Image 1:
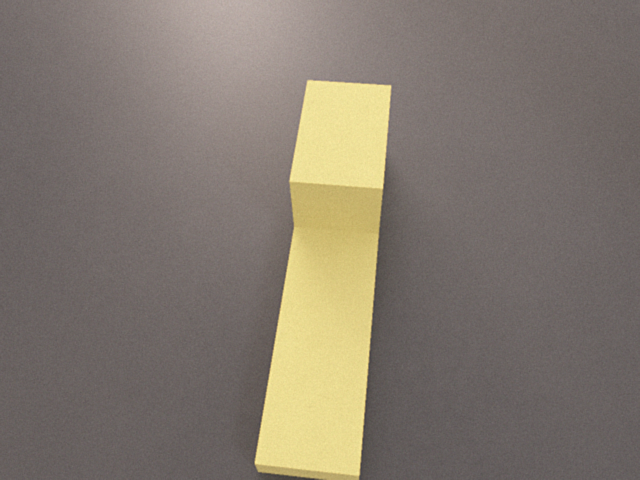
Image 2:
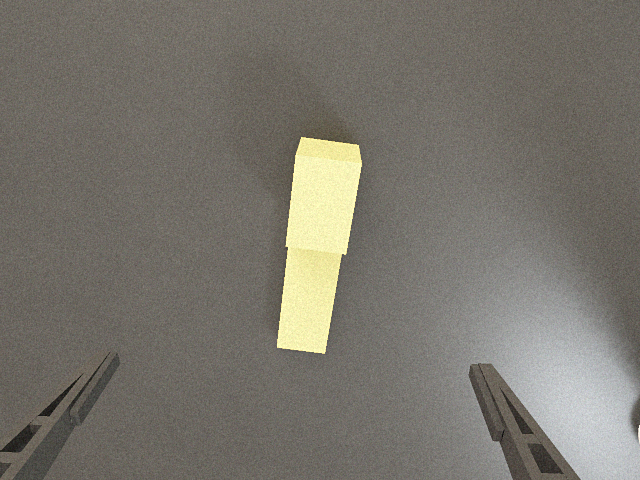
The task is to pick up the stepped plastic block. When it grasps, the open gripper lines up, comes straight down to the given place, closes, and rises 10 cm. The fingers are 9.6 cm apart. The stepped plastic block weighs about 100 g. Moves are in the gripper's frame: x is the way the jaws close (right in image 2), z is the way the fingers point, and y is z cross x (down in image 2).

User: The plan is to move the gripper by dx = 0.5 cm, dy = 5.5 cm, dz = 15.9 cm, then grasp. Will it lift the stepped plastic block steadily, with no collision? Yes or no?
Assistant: No

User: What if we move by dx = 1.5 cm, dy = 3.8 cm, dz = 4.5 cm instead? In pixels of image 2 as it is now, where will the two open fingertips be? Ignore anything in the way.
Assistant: [221, 361] and [463, 369]

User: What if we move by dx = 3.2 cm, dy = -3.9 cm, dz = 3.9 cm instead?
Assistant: [250, 182] and [557, 189]
